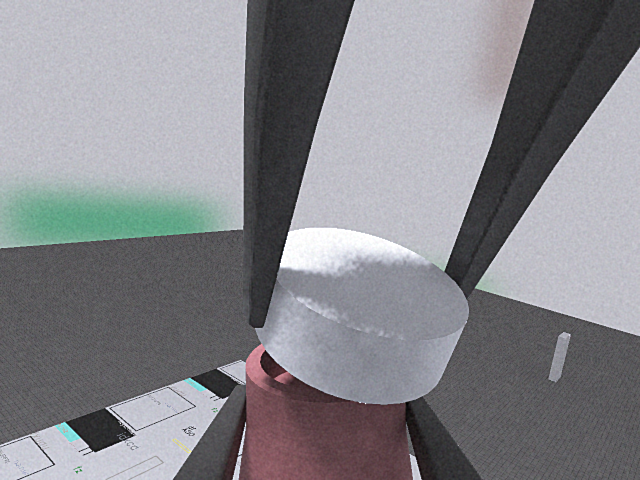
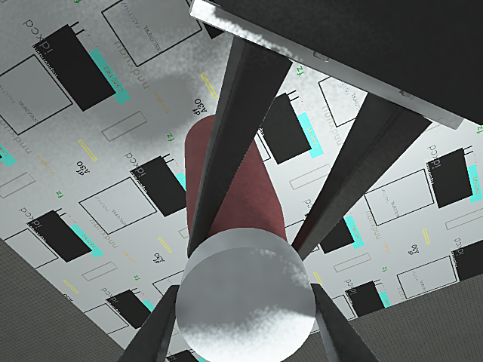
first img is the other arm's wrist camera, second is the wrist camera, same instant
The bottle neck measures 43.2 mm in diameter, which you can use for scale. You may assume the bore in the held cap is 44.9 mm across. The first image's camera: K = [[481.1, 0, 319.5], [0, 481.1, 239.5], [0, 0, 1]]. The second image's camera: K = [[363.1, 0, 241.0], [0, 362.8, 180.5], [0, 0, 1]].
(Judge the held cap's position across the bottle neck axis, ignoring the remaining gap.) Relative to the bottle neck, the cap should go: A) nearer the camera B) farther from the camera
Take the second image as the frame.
B
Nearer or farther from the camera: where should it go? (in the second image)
farther
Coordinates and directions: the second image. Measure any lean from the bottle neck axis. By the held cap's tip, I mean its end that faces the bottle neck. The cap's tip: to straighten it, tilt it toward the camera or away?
Toward, by 19°.
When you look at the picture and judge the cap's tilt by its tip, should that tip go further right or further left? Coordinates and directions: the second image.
The tip should go further left.
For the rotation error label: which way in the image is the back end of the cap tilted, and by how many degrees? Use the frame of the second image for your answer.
Left, 5°
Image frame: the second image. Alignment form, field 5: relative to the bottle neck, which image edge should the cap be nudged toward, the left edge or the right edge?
Right edge
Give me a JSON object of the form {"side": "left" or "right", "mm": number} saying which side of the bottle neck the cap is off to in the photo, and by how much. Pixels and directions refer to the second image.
{"side": "left", "mm": 2}
